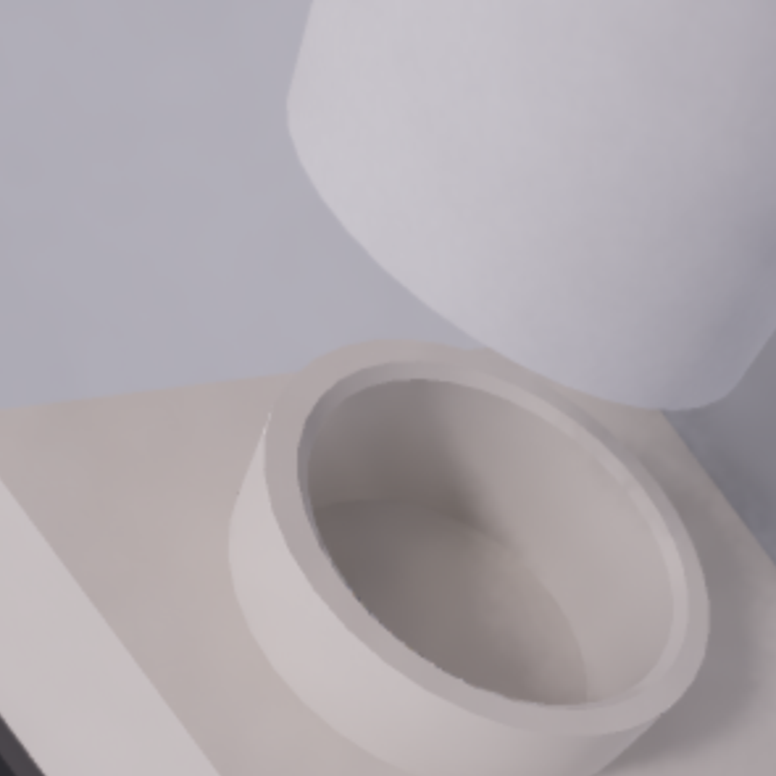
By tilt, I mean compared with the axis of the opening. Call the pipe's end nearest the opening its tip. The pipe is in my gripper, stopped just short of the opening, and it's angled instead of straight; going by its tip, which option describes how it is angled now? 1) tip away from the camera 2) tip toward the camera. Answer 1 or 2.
2

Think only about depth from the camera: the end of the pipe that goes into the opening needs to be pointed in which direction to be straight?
Away from the camera

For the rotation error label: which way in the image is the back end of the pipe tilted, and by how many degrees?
Left, 4°

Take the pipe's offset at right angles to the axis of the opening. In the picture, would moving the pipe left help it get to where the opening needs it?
No

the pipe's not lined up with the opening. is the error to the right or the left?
to the left

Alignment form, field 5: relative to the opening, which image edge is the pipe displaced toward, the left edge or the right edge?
Left edge

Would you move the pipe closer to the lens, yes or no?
Yes

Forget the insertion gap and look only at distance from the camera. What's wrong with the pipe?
Too far from the camera.

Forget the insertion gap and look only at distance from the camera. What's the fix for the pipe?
Move it toward the camera.
